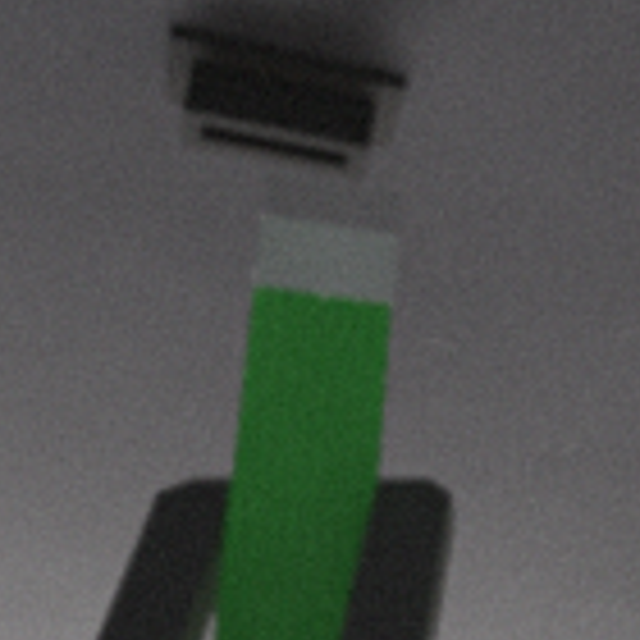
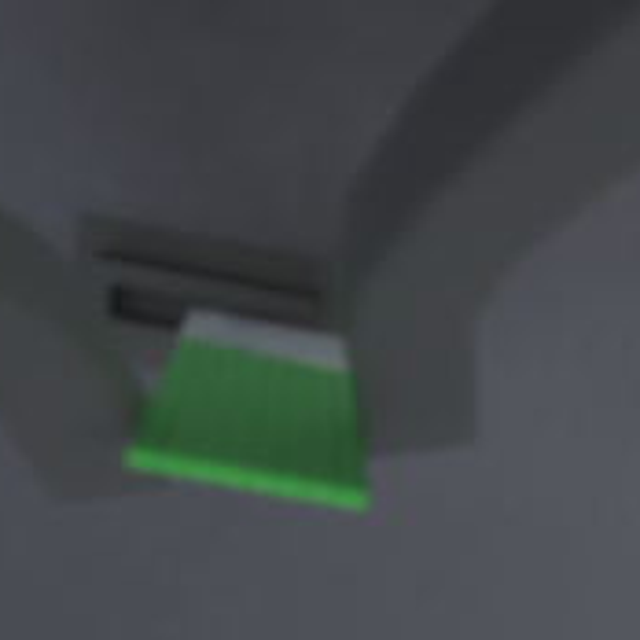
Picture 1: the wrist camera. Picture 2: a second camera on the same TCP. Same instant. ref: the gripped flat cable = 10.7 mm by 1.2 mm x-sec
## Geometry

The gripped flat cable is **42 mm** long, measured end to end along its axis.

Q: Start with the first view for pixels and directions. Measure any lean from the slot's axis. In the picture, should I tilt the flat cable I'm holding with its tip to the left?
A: No
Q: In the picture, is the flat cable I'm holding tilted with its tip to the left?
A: Yes
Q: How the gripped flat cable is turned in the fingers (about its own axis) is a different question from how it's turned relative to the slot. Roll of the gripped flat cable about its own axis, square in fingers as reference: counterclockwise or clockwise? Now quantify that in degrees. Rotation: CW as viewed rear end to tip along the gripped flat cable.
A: Clockwise, 19.5°
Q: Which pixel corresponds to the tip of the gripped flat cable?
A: (333, 184)
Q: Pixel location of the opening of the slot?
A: (274, 147)
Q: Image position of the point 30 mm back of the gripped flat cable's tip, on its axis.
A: (300, 543)
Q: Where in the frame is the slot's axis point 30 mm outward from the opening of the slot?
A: (208, 497)
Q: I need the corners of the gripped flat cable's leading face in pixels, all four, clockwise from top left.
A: (266, 170), (400, 191), (398, 198), (265, 177)
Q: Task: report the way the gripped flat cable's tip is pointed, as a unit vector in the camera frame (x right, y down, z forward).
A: [0.00, -0.92, 0.39]
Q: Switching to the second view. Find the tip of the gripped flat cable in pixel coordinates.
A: (273, 335)
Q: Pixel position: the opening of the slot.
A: (198, 318)
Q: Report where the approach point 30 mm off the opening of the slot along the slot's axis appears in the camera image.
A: (127, 386)
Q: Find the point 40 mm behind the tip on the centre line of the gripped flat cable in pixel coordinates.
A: (248, 471)
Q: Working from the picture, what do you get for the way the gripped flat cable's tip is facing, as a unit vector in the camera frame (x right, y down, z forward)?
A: [-0.04, -0.28, 0.96]
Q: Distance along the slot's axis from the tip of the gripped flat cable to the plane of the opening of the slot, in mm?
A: 2 mm
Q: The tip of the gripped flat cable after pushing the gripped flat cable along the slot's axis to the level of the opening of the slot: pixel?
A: (276, 330)
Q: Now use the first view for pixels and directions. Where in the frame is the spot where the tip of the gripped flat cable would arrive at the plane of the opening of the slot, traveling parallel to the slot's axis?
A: (338, 159)
